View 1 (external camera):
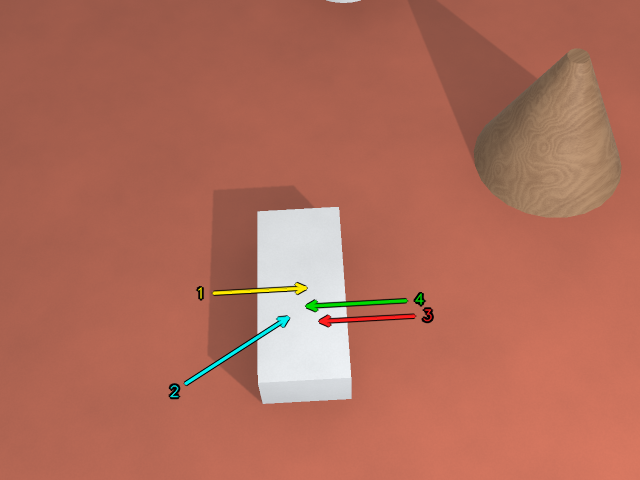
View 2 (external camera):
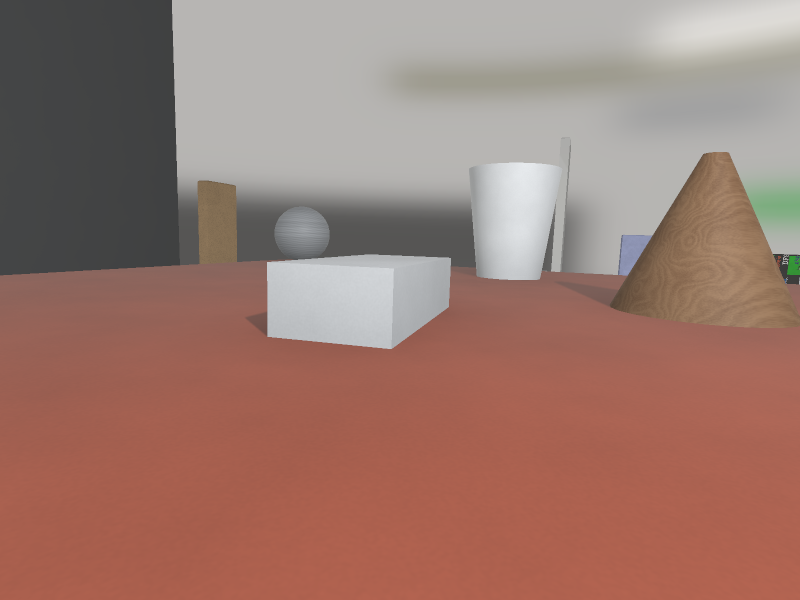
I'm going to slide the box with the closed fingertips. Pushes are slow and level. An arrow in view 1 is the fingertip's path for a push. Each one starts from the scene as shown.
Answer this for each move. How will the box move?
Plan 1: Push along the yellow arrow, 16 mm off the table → It slides, and turns clockwise by about 15° (seen from above).
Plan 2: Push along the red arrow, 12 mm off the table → It slides, and turns clockwise by about 15° (seen from above).
